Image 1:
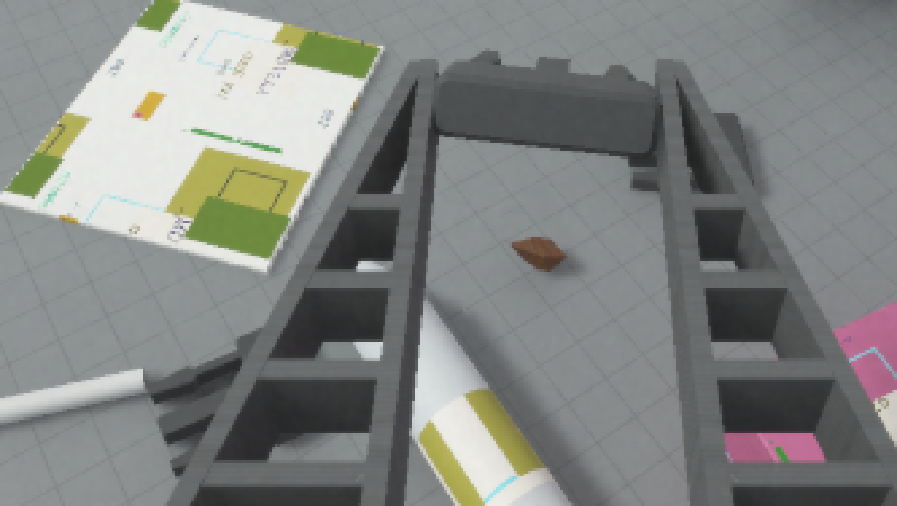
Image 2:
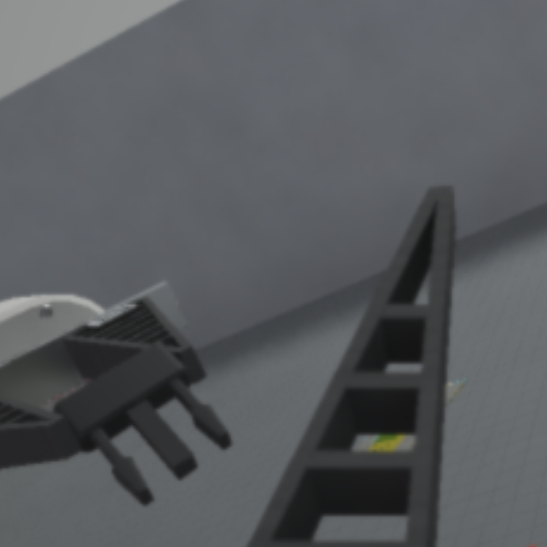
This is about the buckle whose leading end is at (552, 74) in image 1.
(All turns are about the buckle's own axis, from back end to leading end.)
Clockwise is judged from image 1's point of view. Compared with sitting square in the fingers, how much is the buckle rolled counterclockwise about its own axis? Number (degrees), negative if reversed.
-6
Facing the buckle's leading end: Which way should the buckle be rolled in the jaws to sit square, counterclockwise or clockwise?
clockwise
